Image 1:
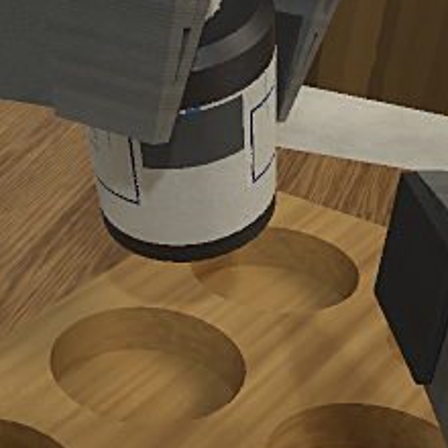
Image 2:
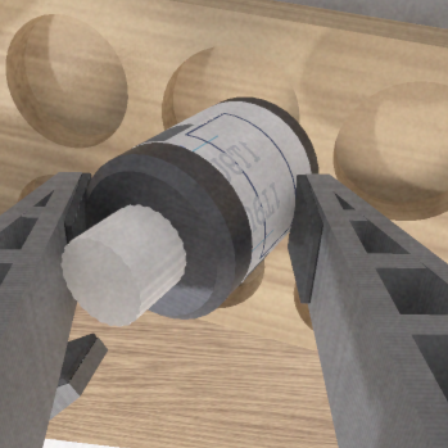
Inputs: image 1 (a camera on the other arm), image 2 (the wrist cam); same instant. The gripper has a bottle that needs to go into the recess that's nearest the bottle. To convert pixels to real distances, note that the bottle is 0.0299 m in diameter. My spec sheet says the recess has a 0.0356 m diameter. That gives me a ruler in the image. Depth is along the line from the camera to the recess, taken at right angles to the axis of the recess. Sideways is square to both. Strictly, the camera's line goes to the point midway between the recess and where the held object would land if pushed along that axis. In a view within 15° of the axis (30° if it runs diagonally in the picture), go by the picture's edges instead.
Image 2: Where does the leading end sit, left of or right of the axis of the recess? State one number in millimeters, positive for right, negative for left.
10.3

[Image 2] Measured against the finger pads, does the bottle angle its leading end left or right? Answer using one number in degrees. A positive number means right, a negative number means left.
31

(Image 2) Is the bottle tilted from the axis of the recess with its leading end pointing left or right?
Right
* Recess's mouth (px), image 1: (147, 360)
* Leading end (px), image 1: (188, 210)
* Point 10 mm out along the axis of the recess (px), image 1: (150, 315)
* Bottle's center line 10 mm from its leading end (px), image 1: (184, 165)
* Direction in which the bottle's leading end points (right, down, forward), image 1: [0.17, 0.68, 0.71]
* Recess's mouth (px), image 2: (228, 118)
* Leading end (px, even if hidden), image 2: (254, 165)
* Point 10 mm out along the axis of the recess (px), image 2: (219, 132)
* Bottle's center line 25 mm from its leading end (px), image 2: (193, 212)
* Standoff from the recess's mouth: 26.0 mm
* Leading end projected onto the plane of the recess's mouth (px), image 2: (272, 123)
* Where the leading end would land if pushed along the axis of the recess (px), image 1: (177, 332)

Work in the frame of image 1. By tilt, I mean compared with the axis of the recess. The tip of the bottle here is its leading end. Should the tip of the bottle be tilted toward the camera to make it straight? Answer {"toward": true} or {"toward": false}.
{"toward": true}

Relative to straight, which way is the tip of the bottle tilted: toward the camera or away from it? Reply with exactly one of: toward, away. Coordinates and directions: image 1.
away

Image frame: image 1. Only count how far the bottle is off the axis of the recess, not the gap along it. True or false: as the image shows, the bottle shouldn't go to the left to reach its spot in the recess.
False

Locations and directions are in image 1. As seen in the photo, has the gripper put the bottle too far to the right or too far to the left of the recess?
It has put it too far to the right.
